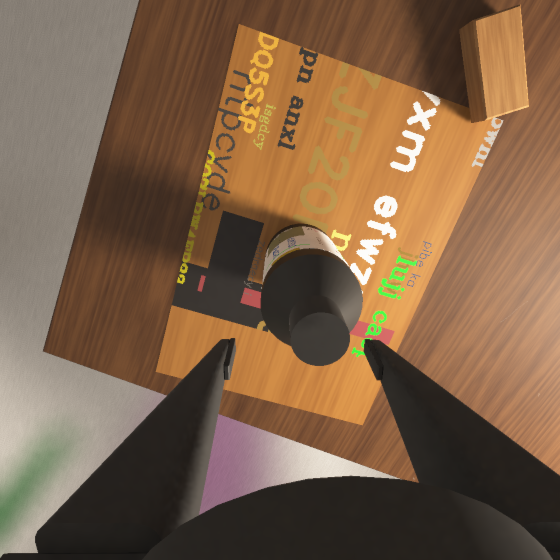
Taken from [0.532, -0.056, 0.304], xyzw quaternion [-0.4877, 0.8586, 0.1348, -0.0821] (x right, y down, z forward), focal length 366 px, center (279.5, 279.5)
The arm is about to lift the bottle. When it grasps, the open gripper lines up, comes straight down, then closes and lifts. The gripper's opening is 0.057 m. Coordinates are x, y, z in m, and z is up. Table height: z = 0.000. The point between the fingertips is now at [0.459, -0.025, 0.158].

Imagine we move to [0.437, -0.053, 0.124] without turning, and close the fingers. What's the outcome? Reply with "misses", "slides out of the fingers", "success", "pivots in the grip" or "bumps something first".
bumps something first

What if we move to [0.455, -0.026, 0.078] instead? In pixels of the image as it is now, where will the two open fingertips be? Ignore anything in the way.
[253, 290] and [340, 290]

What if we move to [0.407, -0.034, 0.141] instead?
[308, 398] and [416, 398]

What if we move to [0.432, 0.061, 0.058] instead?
[174, 361] and [249, 362]

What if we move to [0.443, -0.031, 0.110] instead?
[268, 322] and [366, 322]
